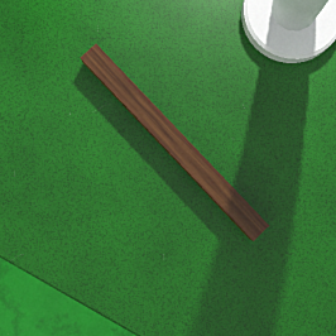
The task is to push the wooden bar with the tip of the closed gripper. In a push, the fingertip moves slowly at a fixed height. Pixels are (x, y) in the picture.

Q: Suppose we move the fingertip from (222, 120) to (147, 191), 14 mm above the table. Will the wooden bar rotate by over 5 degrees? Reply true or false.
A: true
